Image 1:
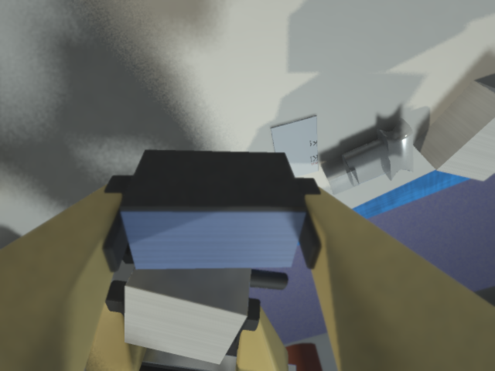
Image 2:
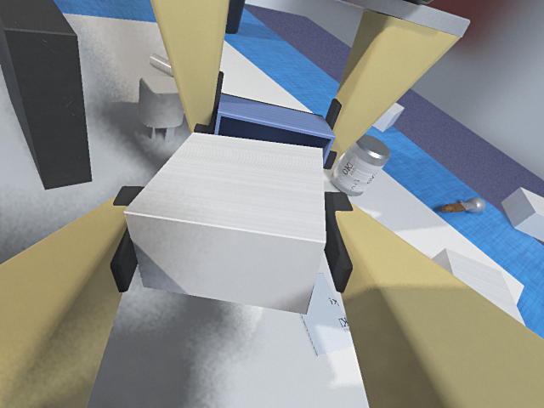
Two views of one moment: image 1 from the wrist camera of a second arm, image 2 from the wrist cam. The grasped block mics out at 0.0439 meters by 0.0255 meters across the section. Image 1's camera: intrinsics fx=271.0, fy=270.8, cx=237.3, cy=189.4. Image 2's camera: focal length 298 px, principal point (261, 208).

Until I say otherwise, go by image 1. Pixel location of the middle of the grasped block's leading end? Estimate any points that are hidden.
(195, 270)
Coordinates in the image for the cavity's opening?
(215, 234)
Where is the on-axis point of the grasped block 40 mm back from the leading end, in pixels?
(182, 319)
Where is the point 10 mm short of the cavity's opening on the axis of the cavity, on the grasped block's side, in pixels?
(215, 253)
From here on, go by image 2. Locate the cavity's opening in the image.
(269, 158)
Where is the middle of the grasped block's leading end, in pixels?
(254, 173)
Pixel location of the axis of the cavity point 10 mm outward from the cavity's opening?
(271, 169)
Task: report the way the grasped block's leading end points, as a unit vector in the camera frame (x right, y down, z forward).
[0.15, -0.58, 0.80]
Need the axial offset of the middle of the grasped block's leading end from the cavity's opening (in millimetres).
18 mm
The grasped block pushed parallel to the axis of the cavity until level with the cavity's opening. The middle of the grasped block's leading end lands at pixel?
(252, 151)
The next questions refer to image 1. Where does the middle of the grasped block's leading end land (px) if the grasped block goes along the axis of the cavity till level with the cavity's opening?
(193, 237)
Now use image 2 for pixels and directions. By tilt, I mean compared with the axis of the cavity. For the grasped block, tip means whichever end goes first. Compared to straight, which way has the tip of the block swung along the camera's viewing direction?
Away from the camera
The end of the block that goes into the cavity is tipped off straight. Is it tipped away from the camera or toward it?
away
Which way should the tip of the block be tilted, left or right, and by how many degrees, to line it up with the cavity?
Left, 12 degrees
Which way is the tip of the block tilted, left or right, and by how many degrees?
Right, 12 degrees
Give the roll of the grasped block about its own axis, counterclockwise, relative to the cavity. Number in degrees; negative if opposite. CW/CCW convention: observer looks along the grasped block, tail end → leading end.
10
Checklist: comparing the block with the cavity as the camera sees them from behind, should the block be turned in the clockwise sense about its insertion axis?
Yes
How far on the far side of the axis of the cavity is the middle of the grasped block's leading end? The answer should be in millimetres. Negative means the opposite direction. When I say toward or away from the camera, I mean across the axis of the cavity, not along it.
-4
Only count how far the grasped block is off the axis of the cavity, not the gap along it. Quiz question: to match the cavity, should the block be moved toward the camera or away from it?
Away from it
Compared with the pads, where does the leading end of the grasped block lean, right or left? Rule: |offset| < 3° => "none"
right
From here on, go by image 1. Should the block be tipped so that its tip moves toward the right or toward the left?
Its tip should move toward the left.
